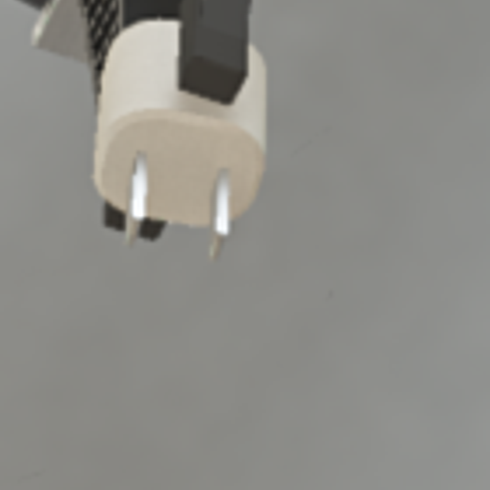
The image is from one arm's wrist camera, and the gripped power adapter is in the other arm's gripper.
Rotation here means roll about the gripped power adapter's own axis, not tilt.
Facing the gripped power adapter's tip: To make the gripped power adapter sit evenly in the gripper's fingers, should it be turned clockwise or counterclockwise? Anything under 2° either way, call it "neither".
clockwise
